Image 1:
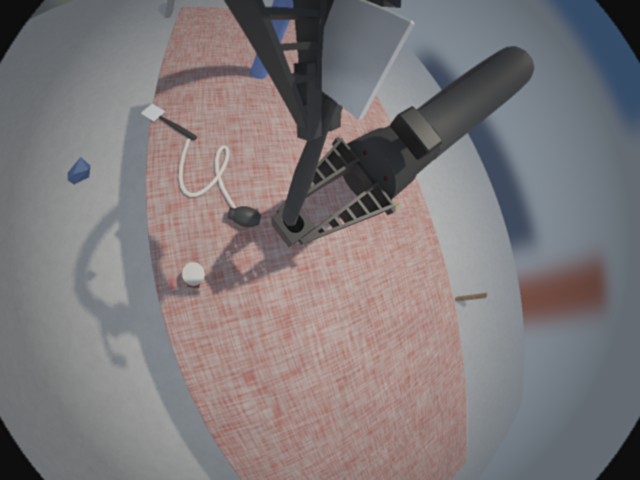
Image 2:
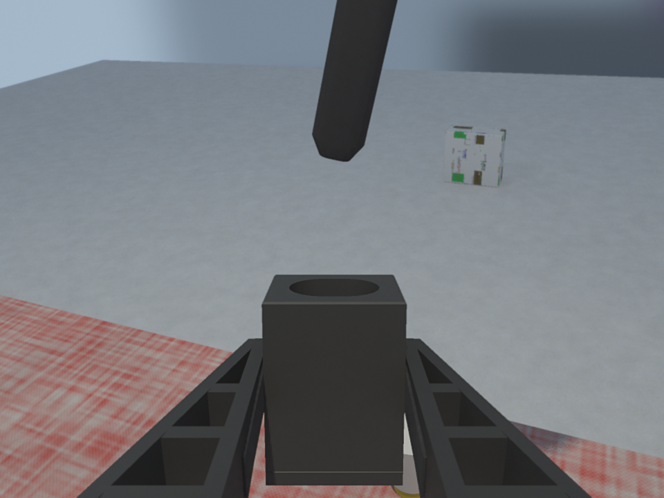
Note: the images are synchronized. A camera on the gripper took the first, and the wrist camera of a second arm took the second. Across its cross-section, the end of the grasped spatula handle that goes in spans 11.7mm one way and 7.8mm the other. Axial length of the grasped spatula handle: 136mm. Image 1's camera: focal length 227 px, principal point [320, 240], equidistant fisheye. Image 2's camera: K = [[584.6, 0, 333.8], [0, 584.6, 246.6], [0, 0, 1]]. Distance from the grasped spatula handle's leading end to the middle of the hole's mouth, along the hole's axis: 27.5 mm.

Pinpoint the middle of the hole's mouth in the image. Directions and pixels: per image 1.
[293, 222]
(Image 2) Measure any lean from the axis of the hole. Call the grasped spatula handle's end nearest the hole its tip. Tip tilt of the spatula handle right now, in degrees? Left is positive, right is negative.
+11°
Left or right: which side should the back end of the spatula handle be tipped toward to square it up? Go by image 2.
Left
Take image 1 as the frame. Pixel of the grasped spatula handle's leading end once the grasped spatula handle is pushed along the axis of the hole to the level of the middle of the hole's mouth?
[285, 227]
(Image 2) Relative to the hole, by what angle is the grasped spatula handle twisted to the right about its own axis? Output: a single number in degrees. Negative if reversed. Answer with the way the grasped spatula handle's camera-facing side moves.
-3
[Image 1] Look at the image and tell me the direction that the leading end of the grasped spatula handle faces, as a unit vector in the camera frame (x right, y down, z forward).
[-0.28, 0.42, 0.86]
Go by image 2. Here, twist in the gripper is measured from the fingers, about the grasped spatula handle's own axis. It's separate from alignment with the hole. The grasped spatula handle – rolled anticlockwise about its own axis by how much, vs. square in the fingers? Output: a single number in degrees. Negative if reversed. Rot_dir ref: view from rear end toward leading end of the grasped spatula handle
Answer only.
-8
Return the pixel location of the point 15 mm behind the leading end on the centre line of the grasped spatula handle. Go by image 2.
[348, 89]
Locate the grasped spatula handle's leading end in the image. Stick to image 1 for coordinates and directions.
[287, 221]
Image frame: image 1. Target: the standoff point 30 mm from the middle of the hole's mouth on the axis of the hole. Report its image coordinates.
[297, 213]
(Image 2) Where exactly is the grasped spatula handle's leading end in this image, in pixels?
[334, 156]
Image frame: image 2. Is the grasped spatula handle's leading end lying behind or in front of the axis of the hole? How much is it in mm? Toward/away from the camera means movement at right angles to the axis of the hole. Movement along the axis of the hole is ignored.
8.2 mm behind
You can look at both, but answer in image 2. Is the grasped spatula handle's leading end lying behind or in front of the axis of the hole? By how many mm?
8.2 mm behind
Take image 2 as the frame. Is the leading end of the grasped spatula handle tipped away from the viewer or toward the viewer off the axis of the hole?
away
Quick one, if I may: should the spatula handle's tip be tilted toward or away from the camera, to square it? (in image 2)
Toward
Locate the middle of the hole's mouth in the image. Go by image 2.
[334, 287]
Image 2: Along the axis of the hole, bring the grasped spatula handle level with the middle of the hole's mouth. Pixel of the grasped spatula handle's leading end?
[334, 278]
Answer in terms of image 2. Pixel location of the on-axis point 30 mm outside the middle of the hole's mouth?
[334, 145]
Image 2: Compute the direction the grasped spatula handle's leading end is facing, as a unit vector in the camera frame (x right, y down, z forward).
[-0.20, 0.88, 0.44]
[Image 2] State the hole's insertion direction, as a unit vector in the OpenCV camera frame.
[0.00, 0.98, 0.18]
